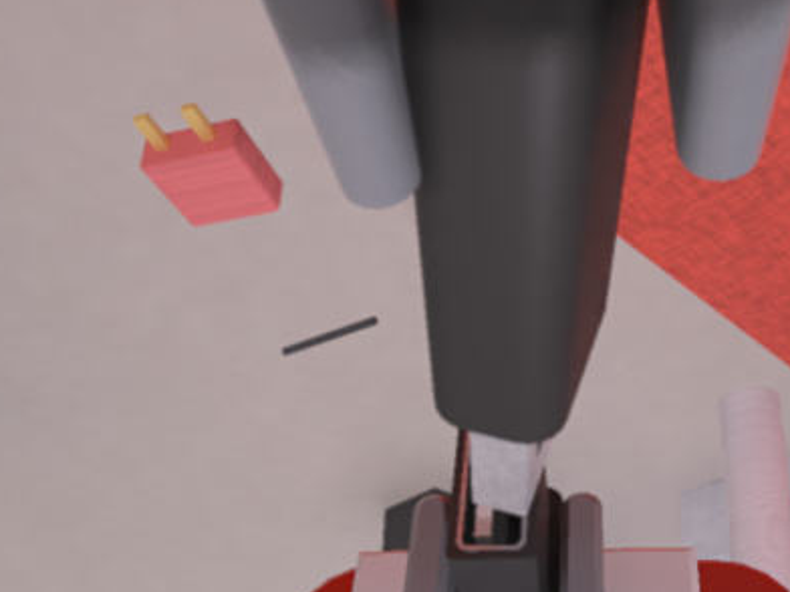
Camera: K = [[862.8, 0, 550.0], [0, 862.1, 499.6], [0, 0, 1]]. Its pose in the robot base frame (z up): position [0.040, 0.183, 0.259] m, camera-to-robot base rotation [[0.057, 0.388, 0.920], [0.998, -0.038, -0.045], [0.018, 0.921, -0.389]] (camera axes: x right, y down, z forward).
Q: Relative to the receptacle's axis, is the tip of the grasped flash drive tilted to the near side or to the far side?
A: Far side
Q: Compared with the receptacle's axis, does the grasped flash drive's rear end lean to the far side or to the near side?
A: Near side
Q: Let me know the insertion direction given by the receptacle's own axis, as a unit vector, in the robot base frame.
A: [0.98, 0.00, 0.19]
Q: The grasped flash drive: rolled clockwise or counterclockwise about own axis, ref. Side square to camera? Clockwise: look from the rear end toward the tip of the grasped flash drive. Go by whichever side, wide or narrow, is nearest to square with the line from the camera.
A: Clockwise
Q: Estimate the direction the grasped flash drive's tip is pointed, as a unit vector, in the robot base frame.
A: [0.98, -0.11, 0.18]
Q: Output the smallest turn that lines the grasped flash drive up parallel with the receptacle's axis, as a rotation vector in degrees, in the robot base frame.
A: [-1, -1, 6]
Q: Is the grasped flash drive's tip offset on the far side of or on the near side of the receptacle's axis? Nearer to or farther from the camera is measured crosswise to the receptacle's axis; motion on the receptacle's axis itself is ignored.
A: Near side
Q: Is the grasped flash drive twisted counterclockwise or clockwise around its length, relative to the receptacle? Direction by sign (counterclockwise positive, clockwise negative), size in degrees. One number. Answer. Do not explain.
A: -14.6
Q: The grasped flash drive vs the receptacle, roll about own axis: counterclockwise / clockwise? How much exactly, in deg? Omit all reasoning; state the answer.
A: 14.6 deg clockwise
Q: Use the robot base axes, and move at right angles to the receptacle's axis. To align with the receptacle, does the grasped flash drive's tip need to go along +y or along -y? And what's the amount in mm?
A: 2.6 mm -y
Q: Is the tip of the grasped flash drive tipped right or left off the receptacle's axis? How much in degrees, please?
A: 6.1 deg left
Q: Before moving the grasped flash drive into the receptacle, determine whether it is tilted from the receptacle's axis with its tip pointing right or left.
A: Left
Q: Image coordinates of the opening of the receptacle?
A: (495, 484)
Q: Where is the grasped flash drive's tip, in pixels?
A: (520, 453)
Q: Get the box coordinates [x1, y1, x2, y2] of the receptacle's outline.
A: [460, 427, 526, 546]
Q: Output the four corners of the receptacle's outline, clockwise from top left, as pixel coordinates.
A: (471, 429), (526, 427), (521, 545), (460, 546)
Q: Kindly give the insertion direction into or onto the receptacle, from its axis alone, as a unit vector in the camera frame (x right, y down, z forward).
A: [0.06, 0.56, 0.83]
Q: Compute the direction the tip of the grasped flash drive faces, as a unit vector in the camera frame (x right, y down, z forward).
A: [-0.05, 0.55, 0.83]
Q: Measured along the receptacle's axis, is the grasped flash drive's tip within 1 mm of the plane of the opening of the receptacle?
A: No
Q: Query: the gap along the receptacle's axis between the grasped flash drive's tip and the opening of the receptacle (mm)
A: 4.7
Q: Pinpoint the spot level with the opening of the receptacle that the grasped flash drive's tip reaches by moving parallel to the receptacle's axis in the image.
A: (525, 485)
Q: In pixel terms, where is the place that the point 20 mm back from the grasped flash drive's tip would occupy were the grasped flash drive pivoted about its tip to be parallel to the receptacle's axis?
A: (493, 264)
